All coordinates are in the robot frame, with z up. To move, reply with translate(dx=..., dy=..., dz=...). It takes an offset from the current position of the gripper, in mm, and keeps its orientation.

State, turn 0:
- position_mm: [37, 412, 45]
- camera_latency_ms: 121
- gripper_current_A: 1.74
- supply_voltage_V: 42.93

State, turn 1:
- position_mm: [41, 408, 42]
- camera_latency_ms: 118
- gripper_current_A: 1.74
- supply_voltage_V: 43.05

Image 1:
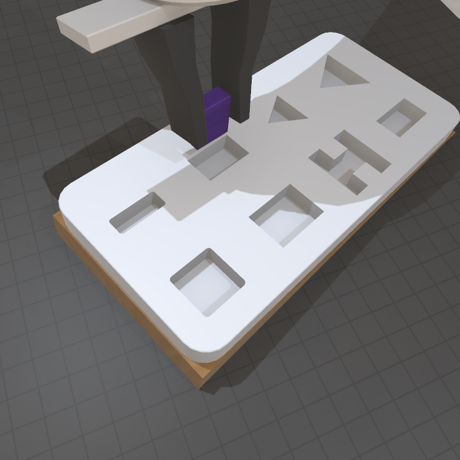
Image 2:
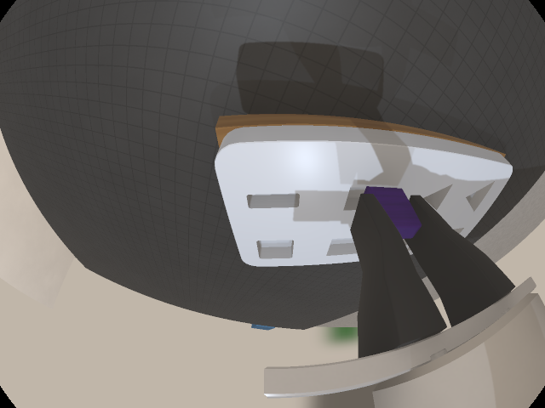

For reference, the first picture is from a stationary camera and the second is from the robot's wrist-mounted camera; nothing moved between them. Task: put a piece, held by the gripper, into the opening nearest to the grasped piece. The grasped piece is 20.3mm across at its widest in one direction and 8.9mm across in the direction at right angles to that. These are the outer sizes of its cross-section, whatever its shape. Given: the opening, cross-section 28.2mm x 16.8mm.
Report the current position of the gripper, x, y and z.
[41, 408, 42]

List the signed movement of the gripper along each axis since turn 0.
[4, -4, -3]

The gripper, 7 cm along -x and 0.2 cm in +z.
translate(dx=-70, dy=0, dz=2)
